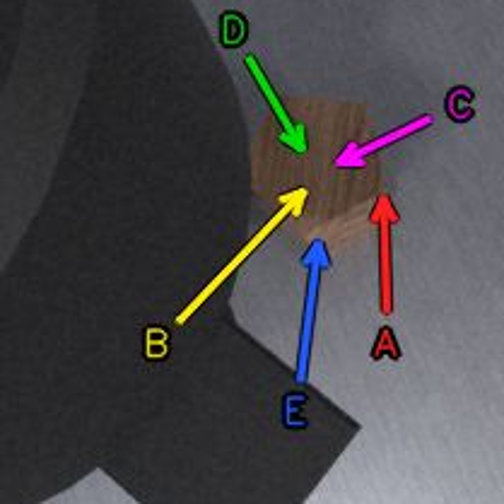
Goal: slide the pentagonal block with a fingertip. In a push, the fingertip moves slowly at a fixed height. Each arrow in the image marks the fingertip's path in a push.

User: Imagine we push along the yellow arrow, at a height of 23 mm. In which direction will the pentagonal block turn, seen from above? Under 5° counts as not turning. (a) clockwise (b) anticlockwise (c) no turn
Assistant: c
